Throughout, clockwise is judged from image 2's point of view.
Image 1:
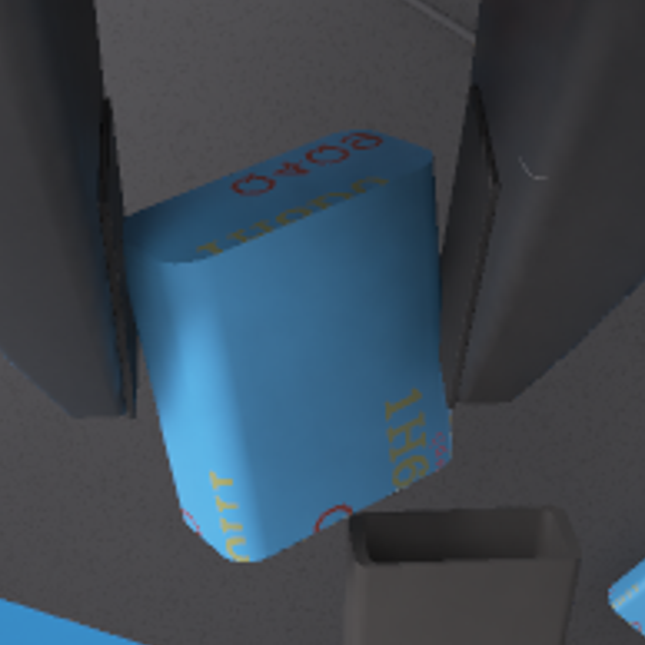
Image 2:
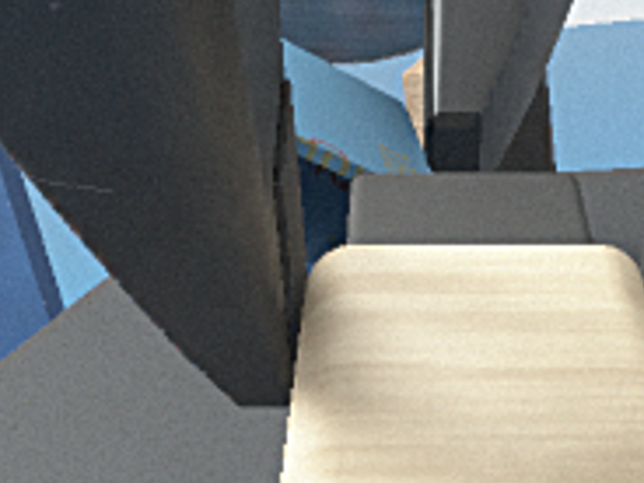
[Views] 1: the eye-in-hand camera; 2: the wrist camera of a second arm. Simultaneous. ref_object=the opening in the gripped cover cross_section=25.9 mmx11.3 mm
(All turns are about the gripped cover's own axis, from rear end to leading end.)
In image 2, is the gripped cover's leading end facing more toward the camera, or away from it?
toward

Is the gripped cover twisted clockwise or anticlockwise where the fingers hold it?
clockwise
